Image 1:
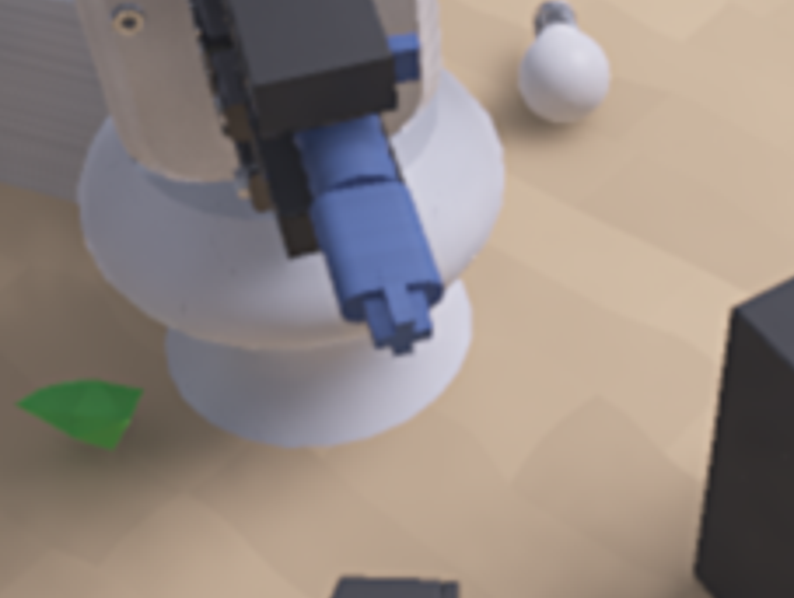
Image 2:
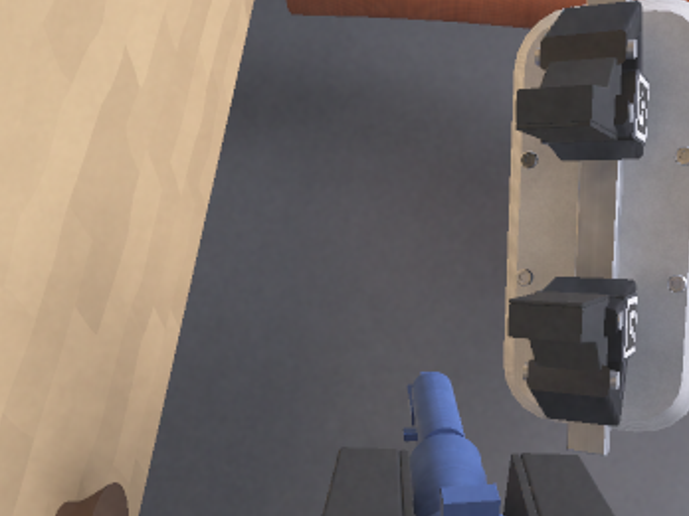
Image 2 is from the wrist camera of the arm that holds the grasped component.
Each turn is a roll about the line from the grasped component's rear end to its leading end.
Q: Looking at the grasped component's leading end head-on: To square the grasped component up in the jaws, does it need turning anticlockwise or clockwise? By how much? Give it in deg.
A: anticlockwise, 5 deg
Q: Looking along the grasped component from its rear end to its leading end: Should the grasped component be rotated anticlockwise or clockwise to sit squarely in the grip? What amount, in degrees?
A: clockwise, 5 deg
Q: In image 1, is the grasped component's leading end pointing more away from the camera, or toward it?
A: toward
